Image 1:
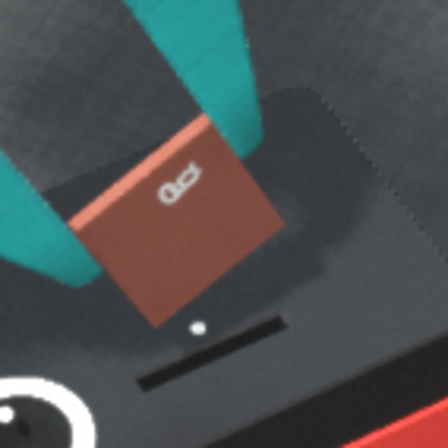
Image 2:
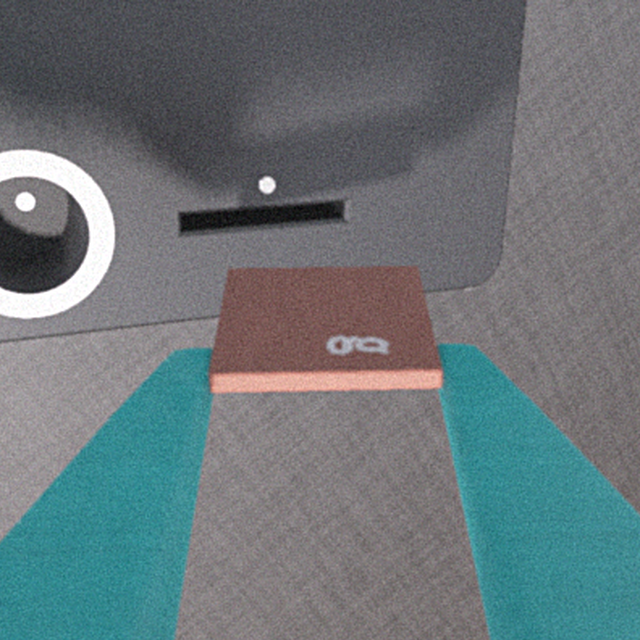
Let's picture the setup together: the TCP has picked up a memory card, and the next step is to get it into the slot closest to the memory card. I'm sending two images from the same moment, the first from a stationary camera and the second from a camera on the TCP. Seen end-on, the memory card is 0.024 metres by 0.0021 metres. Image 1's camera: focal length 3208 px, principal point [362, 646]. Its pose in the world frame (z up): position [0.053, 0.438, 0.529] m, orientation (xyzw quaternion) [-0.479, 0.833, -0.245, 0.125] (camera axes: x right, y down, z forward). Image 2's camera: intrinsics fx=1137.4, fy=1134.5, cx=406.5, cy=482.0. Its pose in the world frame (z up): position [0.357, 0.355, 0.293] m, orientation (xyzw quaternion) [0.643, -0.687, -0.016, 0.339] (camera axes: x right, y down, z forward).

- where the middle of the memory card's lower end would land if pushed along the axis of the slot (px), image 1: [218, 358]
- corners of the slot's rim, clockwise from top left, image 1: [137, 377], [279, 313], [288, 324], [145, 389]
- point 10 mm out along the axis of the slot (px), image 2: [293, 238]
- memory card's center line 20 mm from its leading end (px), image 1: [169, 211]
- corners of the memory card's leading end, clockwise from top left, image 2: [228, 267], [417, 265], [417, 280], [229, 283]
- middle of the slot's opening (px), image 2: [266, 217]
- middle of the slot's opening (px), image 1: [213, 350]

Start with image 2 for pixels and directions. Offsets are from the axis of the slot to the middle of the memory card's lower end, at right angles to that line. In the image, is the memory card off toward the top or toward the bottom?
Bottom
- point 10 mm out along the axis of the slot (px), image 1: [212, 309]

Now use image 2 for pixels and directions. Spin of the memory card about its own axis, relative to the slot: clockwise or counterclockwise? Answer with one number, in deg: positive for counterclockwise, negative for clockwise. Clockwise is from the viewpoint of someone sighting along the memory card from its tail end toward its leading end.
3

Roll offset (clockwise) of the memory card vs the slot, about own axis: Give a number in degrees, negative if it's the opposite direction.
-3
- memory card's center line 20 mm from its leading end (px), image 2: [325, 336]
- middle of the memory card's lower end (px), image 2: [323, 274]

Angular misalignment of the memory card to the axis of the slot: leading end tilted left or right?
right
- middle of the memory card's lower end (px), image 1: [217, 272]
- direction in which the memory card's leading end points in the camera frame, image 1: [0.29, 0.31, 0.90]
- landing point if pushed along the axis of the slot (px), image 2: [267, 228]

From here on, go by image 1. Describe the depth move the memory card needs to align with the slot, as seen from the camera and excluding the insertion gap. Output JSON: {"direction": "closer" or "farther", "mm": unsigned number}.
{"direction": "farther", "mm": 1}

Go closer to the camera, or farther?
Farther.

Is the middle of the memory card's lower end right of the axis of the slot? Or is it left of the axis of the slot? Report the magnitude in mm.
1 mm right
